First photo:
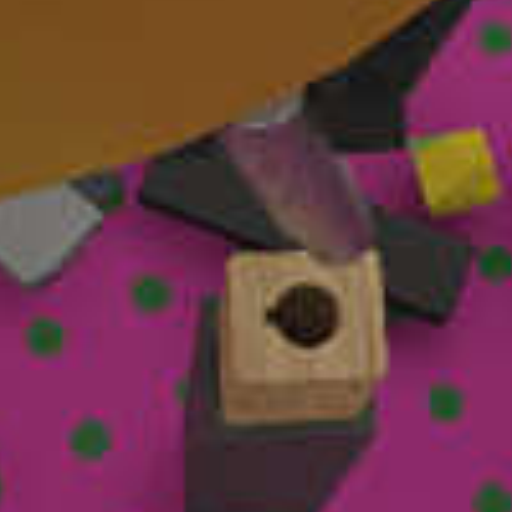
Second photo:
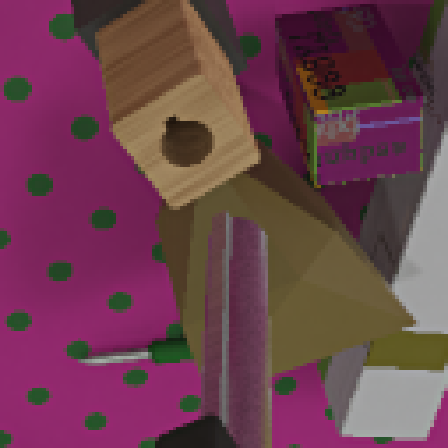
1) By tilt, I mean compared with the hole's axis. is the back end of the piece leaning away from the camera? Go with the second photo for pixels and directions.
no

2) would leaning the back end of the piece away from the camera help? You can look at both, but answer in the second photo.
yes

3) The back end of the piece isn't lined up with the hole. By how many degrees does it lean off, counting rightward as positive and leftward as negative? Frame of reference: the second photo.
-8°

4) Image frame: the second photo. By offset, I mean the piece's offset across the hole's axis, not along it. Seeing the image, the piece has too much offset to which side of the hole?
The right

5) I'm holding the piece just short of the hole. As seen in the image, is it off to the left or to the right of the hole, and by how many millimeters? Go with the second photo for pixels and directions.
To the right, 4 mm

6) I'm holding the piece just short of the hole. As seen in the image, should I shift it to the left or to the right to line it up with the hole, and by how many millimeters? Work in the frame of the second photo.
To the left, 4 mm
